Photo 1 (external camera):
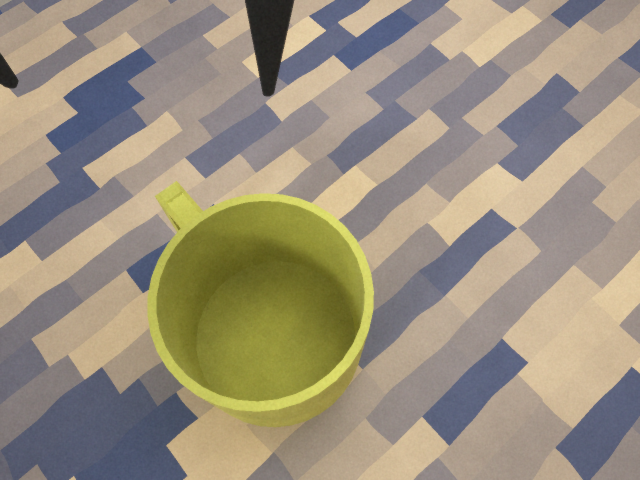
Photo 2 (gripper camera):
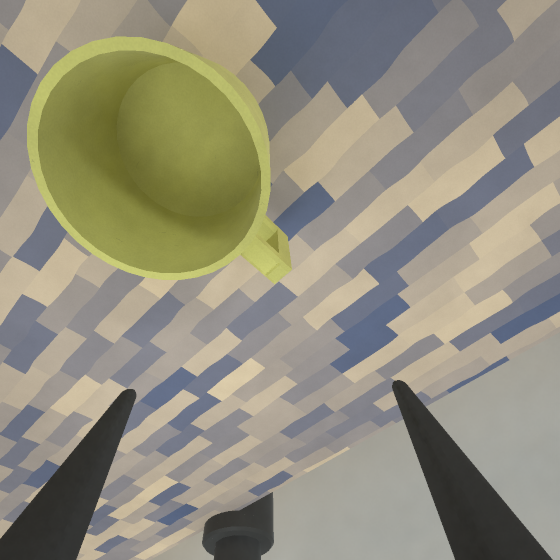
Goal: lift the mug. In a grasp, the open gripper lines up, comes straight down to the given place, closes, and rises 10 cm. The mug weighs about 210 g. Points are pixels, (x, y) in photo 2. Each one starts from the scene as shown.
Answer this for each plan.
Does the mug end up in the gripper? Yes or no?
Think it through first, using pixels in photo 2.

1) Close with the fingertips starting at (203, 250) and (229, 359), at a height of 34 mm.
Way in: a finger hits the mug at (181, 279).
Answer: No

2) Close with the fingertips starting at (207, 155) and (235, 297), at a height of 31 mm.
Way in: clear.
The fingers overlap it by 44 mm from their tips.
Width at the pads: 6 mm
Once gripped, the pads press on it about 5° from head-on.
Weight: about 210 g
Center of mass: (190, 165), 37 mm horizontally from the middle of where it's gripped
The pads can hold that.
Answer: Yes

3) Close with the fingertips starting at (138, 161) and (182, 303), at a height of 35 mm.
Way in: clear.
The fingers overlap it by 40 mm from their tips.
Width at the pads: 7 mm
Once gripped, the pads press on it head-on.
Weight: about 210 g
Center of mass: (190, 165), 40 mm horizontally from the middle of where it's gripped
The pads can hold that.
Answer: Yes

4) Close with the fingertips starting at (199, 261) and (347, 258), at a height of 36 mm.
Way in: clear.
The fingers overlap it by 26 mm from their tips.
They only catch its edge, so the first finger pushes it aside.
Answer: No

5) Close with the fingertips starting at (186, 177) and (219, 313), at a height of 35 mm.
Way in: clear.
The fingers overlap it by 39 mm from their tips.
Width at the pads: 4 mm
Once gripped, the pads press on it head-on.
Weight: about 210 g
Center of mass: (190, 165), 37 mm horizontally from the middle of where it's gripped
The pads can hold that.
Answer: Yes
